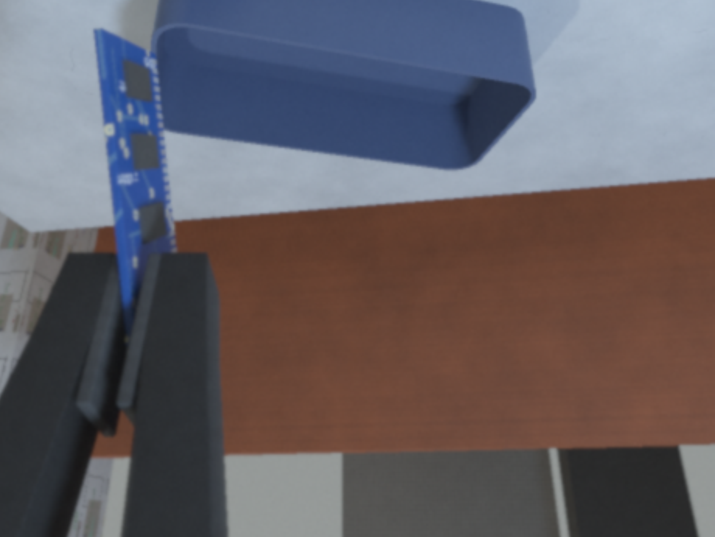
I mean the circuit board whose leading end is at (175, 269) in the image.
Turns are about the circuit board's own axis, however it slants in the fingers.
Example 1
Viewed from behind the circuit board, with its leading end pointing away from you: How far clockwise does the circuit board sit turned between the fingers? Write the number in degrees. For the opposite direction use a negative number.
-6.0
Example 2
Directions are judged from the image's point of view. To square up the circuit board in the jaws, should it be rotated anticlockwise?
No
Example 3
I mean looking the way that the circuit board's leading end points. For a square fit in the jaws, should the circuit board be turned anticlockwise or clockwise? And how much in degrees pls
6.0 degrees clockwise
